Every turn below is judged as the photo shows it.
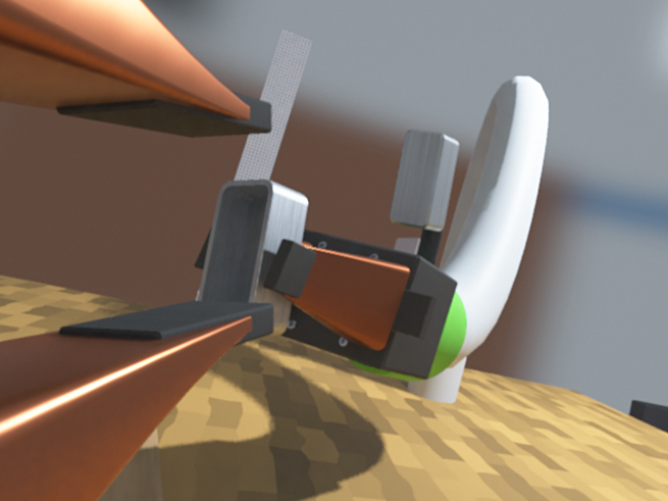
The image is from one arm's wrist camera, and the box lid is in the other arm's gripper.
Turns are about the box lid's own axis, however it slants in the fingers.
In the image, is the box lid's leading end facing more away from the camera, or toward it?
toward
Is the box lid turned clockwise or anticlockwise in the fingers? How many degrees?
10° anticlockwise
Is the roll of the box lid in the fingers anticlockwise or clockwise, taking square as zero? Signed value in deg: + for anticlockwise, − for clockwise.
10
